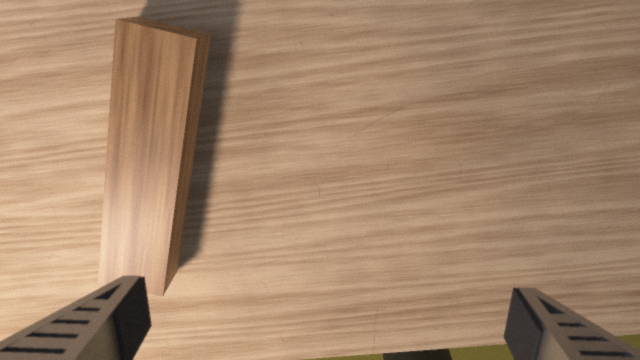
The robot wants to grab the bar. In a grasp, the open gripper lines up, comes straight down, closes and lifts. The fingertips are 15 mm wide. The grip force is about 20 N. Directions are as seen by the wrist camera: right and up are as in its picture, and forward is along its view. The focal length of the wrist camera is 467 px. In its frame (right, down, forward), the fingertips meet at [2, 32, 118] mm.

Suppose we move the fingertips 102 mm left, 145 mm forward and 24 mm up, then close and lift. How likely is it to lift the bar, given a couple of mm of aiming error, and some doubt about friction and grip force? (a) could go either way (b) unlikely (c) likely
a

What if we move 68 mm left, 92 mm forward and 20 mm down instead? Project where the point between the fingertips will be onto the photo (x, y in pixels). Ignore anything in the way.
[173, 296]

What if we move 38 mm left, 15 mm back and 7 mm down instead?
[156, 358]

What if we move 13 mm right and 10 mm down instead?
[378, 346]

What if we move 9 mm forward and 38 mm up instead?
[326, 160]

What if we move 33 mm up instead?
[326, 178]

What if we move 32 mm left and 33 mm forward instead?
[225, 279]

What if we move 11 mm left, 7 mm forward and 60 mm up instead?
[283, 77]

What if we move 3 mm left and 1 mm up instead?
[315, 304]
